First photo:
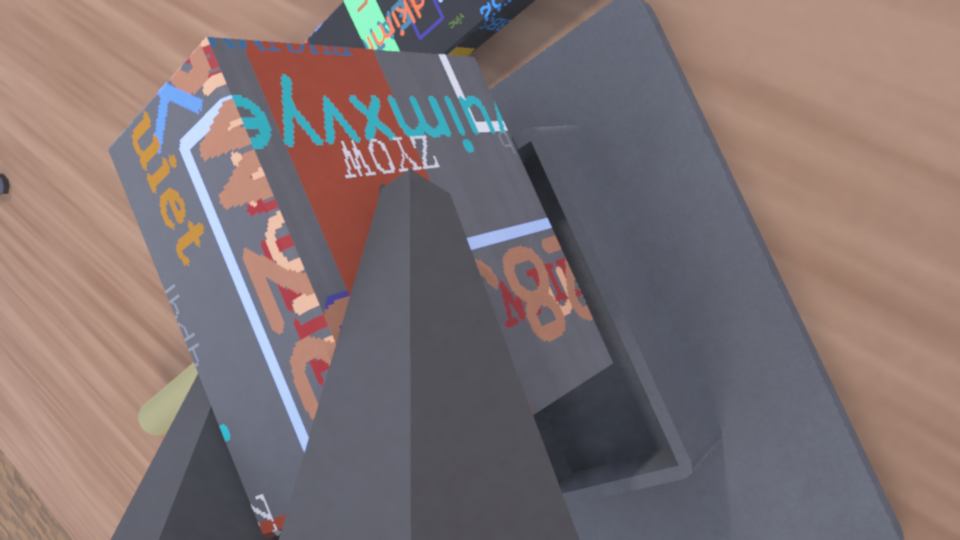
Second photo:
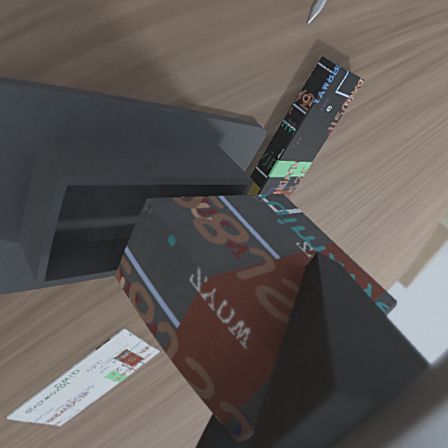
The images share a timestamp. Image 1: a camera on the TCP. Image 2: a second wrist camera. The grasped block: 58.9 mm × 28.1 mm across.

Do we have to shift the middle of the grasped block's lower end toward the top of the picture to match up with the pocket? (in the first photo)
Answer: no
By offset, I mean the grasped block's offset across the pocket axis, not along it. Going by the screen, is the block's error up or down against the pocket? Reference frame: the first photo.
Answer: The error is up on the screen.
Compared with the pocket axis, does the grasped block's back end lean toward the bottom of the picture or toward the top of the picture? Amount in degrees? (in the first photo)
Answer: 0.0 degrees
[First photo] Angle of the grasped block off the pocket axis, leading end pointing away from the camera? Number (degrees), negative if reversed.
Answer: 0.2
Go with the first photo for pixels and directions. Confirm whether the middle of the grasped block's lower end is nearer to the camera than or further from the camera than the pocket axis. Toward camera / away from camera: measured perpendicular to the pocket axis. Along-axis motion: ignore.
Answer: further
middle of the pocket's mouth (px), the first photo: (536, 328)
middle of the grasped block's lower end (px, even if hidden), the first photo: (487, 238)
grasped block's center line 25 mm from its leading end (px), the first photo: (398, 261)
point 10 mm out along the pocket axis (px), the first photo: (507, 342)
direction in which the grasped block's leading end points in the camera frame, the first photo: [0.58, -0.18, 0.80]
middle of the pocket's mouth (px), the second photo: (153, 228)
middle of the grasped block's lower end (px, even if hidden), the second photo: (205, 228)
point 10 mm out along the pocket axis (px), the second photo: (171, 253)
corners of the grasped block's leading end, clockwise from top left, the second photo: (146, 198), (278, 194), (244, 247), (116, 271)
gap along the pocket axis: 2.5 mm
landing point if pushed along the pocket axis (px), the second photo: (201, 223)
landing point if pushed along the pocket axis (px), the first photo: (495, 236)
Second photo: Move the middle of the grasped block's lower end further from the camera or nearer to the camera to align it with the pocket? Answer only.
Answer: nearer
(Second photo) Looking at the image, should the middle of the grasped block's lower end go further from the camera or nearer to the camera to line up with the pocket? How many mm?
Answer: 14.4 mm nearer
